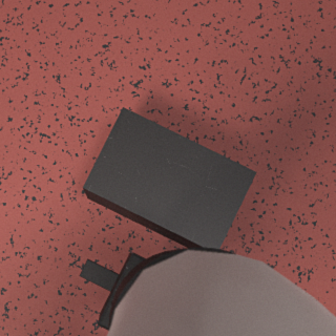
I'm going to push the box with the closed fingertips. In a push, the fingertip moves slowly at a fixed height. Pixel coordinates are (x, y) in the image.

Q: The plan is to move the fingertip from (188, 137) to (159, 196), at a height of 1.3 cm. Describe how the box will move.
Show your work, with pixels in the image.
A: In the image, it goes mostly down.
The center of mass is at (164, 186).
The push's line passes through the center of mass.
Pushing down, through the center of mass, slides it with almost no turn.
Answer: It slides along with almost no turn.
